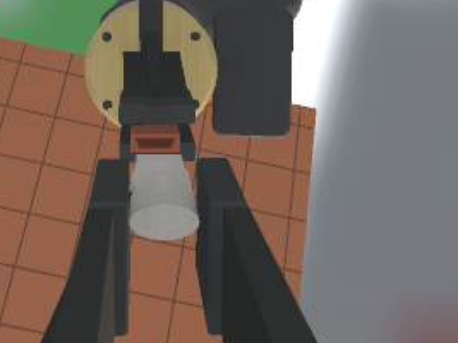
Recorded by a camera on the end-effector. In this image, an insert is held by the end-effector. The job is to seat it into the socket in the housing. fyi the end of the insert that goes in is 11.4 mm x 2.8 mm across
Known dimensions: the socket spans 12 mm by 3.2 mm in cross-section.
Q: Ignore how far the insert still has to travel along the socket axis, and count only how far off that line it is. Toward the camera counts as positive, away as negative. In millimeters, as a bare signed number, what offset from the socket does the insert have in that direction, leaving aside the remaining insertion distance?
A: 3.8
